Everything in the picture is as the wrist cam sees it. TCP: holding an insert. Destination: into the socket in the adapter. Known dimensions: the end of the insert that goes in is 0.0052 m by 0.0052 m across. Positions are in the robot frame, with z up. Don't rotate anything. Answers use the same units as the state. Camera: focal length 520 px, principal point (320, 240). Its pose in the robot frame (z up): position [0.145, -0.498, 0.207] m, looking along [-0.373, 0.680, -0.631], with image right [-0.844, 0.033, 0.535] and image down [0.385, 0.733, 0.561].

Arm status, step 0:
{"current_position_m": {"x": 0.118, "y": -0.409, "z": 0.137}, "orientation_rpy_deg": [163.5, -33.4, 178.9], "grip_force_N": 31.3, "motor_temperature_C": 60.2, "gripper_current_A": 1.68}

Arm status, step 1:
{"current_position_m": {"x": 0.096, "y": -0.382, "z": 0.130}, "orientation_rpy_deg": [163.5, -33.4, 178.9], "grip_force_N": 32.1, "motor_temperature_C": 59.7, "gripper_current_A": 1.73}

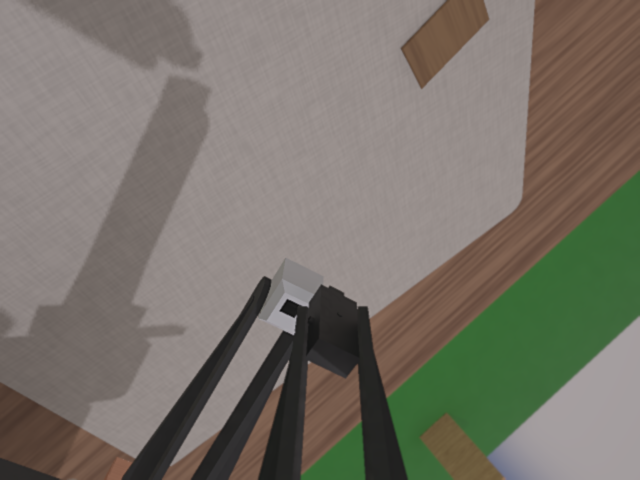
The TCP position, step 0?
{"x": 0.118, "y": -0.409, "z": 0.137}
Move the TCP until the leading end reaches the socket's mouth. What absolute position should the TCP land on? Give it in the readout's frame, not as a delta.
{"x": 0.108, "y": -0.376, "z": 0.123}
